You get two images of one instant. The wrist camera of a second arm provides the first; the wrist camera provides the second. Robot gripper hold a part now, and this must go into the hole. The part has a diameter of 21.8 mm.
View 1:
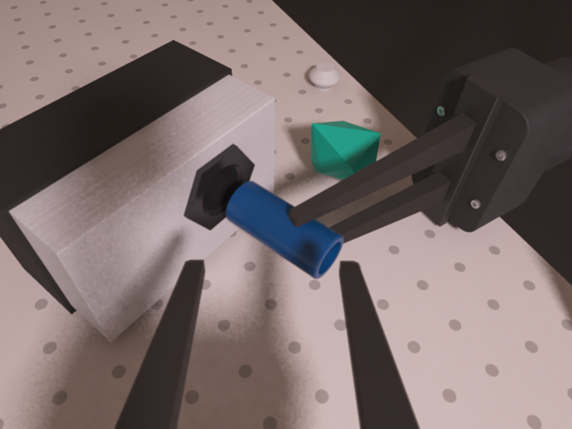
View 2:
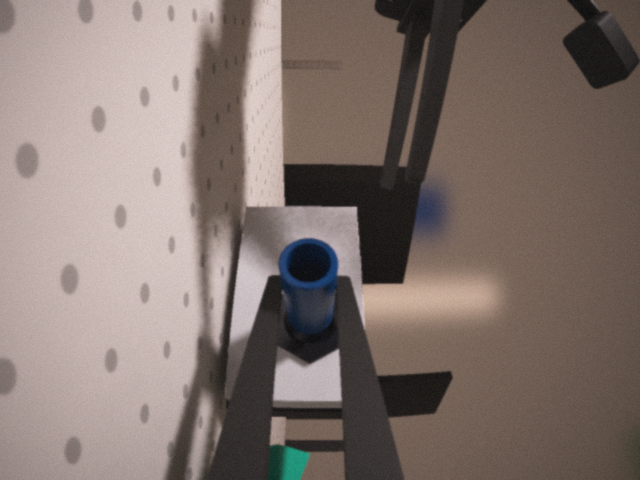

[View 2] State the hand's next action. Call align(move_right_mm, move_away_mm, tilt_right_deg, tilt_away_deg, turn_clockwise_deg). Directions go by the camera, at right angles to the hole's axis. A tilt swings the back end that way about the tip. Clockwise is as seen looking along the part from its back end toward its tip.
align(0.2, 0.5, 0, 0, 0)
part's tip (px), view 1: x=242, y=201
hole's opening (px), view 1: x=223, y=190
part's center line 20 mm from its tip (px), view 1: x=275, y=223
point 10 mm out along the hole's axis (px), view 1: x=239, y=200
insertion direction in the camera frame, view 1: [-0.78, -0.49, 0.39]
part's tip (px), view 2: x=310, y=312
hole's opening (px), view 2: x=310, y=319
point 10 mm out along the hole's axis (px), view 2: x=310, y=312
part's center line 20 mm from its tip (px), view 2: x=309, y=295
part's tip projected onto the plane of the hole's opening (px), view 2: x=310, y=320
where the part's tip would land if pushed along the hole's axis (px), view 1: x=224, y=190
